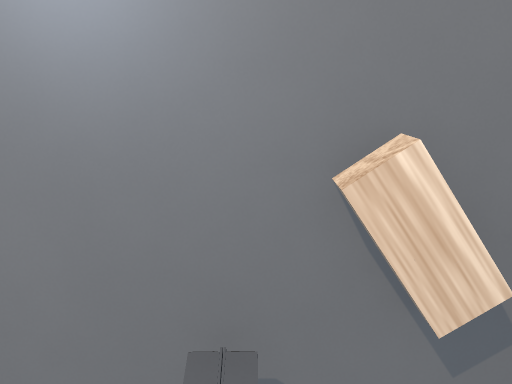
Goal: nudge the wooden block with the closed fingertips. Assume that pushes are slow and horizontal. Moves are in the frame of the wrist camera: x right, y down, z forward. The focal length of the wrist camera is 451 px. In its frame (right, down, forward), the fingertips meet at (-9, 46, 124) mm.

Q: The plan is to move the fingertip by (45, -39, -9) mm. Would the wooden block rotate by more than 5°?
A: Yes
